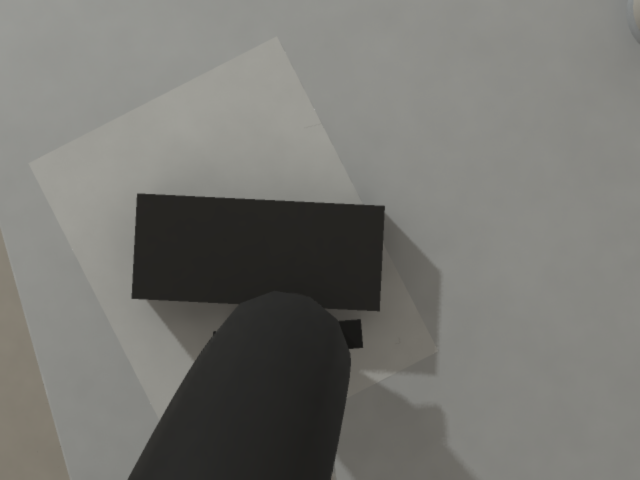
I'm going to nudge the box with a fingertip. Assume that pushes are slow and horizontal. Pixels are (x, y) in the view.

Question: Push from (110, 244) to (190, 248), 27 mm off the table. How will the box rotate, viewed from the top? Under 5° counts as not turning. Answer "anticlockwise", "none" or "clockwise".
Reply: none
